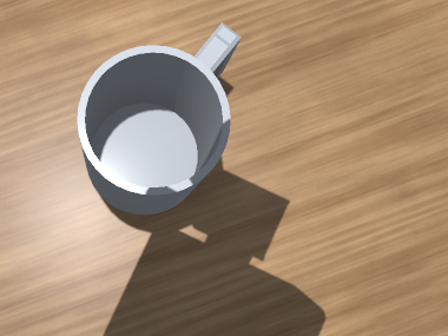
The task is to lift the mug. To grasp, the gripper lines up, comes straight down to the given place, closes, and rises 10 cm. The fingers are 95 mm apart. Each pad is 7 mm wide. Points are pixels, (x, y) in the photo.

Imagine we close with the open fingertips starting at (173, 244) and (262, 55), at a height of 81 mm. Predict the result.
The fingers miss it, and close on air.
